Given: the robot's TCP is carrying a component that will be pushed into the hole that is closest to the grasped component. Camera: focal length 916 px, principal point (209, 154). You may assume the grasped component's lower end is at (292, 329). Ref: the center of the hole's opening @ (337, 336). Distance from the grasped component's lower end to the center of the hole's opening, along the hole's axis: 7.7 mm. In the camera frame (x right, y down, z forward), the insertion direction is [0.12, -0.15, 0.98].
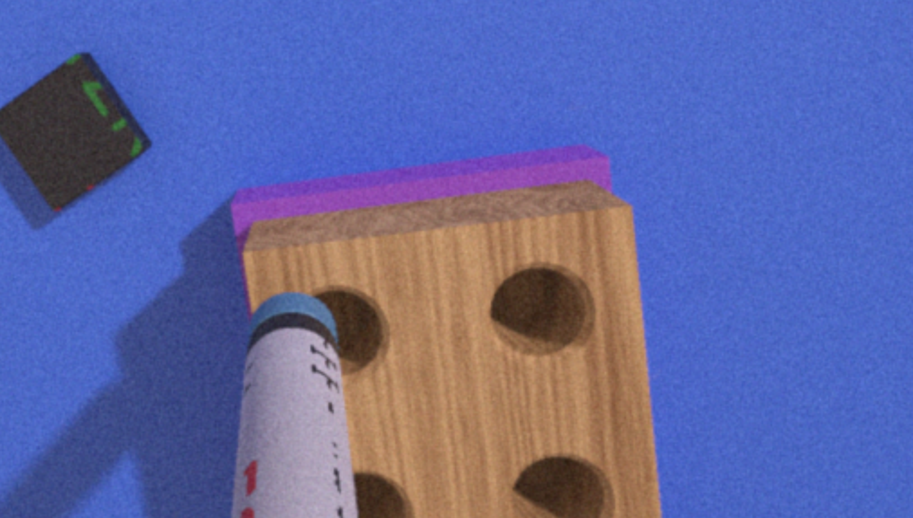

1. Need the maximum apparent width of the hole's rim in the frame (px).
91

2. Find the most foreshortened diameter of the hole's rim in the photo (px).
86

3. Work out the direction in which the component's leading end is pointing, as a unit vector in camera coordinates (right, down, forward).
[0.08, -0.26, 0.96]

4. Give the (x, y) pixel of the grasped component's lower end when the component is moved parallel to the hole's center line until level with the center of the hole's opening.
(293, 316)

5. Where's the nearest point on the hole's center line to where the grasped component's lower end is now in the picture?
(337, 350)

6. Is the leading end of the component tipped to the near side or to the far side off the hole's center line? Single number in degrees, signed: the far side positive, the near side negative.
-6

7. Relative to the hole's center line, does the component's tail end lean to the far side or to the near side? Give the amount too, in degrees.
6 degrees to the far side

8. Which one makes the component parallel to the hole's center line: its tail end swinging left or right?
left

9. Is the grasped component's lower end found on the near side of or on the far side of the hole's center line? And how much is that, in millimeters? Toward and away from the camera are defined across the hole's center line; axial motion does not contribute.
4 mm to the near side

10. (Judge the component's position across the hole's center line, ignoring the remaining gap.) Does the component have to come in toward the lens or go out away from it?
out

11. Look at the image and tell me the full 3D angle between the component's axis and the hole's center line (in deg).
7
